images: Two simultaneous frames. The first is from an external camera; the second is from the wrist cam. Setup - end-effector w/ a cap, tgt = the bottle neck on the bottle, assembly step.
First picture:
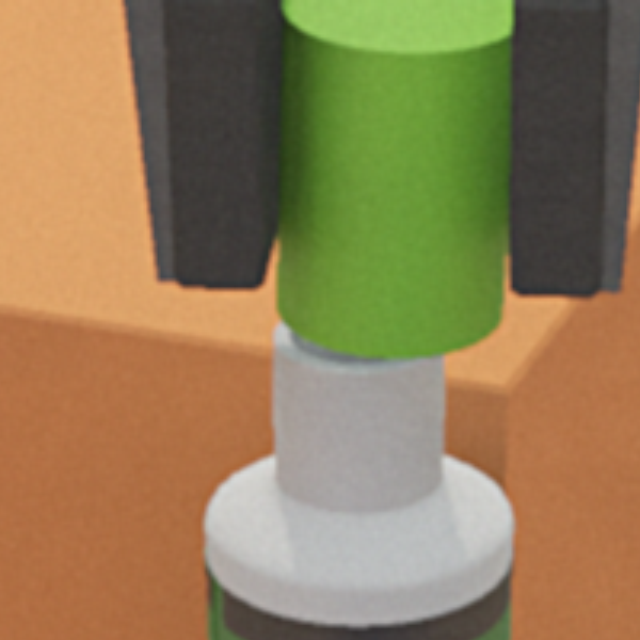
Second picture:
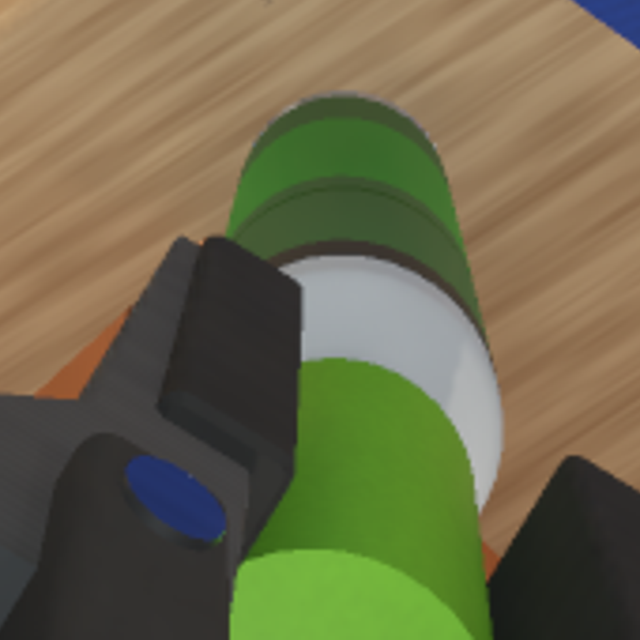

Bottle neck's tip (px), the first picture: (359, 333)
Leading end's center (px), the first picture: (389, 311)
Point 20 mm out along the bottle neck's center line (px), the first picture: (359, 113)
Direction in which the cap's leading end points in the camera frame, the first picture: [-0.03, 0.84, 0.53]
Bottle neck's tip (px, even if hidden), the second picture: (341, 538)
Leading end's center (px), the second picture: (336, 495)
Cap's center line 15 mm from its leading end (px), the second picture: (326, 614)
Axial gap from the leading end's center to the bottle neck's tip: 4.0 mm
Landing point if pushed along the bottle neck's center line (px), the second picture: (336, 468)
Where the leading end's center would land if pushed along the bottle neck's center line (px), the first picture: (389, 354)
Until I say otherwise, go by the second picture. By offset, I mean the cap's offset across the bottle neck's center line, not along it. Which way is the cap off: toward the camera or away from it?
Toward the camera, 5.0 mm.
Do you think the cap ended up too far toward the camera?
Yes
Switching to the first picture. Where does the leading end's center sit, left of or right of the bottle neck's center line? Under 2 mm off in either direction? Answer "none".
Right
